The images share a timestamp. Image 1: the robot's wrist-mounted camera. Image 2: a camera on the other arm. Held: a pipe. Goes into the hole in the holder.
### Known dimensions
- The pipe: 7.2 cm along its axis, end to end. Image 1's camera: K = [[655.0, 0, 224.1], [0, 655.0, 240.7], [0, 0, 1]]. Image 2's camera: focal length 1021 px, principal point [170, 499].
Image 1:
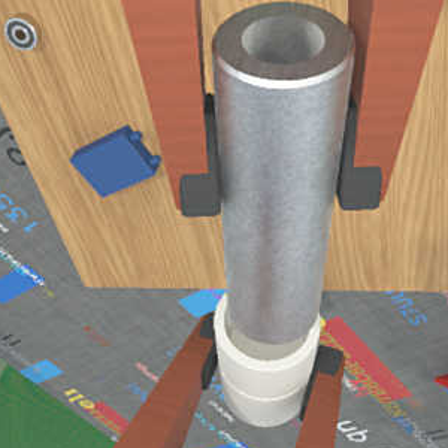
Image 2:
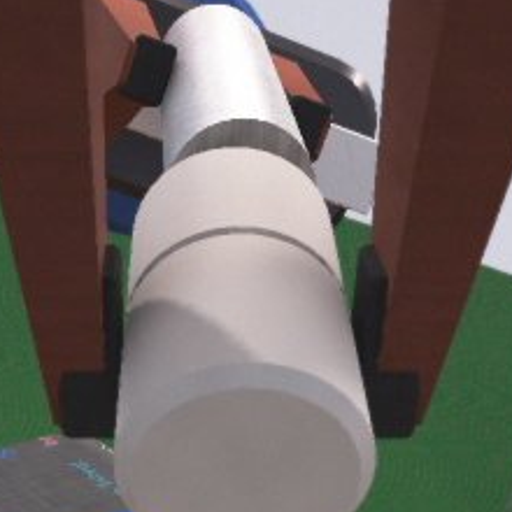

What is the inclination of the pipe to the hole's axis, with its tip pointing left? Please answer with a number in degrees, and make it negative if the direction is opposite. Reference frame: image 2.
-3

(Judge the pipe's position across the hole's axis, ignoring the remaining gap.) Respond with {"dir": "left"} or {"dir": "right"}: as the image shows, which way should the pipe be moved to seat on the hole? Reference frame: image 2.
{"dir": "left"}

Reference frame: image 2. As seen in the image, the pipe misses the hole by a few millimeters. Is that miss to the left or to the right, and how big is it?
To the right, 1.6 mm

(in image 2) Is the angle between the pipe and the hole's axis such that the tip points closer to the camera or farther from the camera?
closer

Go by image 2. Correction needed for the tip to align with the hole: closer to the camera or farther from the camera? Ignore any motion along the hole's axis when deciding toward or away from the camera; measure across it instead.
farther

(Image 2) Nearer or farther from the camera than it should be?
nearer
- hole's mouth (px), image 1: [267, 319]
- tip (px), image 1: [273, 304]
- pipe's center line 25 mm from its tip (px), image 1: [275, 237]
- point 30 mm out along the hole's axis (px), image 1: [269, 259]
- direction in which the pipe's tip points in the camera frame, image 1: [0.04, 0.63, 0.78]
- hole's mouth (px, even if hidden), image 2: [231, 241]
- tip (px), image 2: [240, 195]
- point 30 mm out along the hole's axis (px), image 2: [226, 145]
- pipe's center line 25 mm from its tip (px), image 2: [228, 138]
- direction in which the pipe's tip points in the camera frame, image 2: [0.02, 0.60, -0.80]
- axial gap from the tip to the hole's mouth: 11.5 mm
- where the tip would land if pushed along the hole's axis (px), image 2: [243, 235]
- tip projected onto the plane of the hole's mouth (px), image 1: [272, 324]
